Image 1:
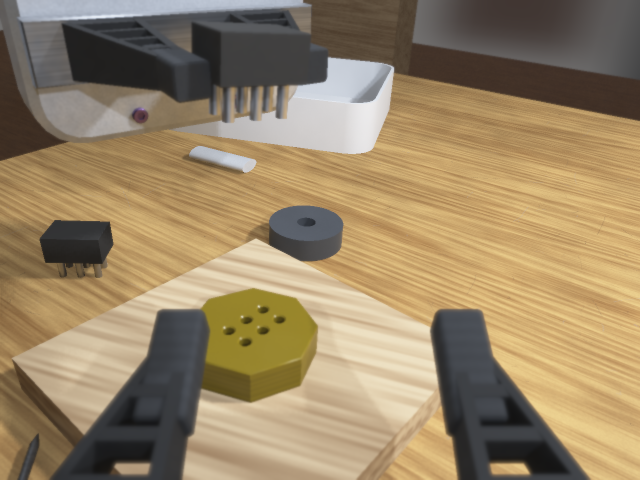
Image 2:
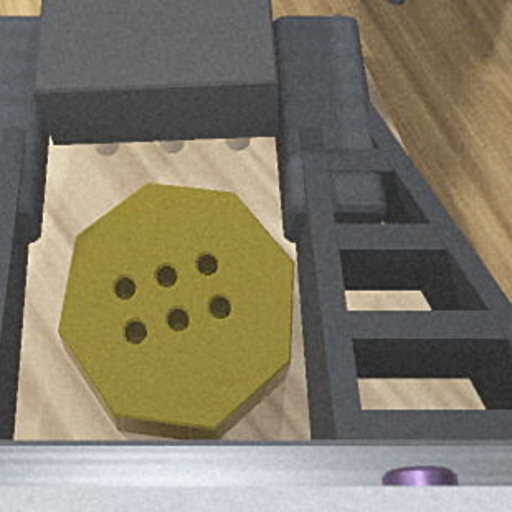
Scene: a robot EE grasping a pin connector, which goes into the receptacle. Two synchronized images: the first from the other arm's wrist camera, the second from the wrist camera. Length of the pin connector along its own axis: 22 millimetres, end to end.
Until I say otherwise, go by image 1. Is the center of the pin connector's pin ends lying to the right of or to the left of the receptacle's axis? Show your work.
Leading end at (248, 115), receptacle at (254, 324)
Gap along the axis ≈ 72.7 mm
Pushed straight in, it lands at (251, 324)
Its miss has a component of 2.7 px to the left
Scale that way ≈ 2.95 px/mm
Offset = 2.7 / 2.95 = 0.9 mm
Answer: left
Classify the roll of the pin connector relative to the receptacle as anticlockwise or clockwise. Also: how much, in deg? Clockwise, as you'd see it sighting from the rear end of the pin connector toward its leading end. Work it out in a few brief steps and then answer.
Across its leading end, its midline runs from (217, 117) to (277, 113)
Matched to the receptacle, that would run from (222, 120) to (271, 111)
So it's rolled about 15° clockwise
Answer: clockwise, 15°
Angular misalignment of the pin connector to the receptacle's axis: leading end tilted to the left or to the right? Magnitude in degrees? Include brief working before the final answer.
Leading end at (248, 115)
20 mm back along its center line: (251, 37)
If it were straight, that would be at (247, 37)
The difference has a component of 4.2 px to the right
At about 3.98 px/mm, that's 4.2 / 3.98 = 1.1 mm
Its rear end leans asin(1.1 / 20) = 3° that way, so its leading end points to the left
Answer: left, 3°
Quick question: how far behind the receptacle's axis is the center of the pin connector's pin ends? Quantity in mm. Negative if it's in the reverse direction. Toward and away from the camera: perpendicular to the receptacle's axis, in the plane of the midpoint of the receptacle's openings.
-0.1
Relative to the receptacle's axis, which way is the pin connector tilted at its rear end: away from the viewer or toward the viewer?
away
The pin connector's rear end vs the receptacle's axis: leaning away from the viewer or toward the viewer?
away
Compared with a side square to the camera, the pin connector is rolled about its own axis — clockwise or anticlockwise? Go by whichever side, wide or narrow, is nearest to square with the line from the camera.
anticlockwise
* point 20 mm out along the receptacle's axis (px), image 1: (253, 275)
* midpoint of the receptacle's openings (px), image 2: (172, 297)
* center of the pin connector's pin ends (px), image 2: (171, 111)
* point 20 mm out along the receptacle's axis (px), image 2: (171, 258)
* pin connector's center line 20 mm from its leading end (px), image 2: (156, 27)
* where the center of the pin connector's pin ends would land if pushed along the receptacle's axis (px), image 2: (177, 299)
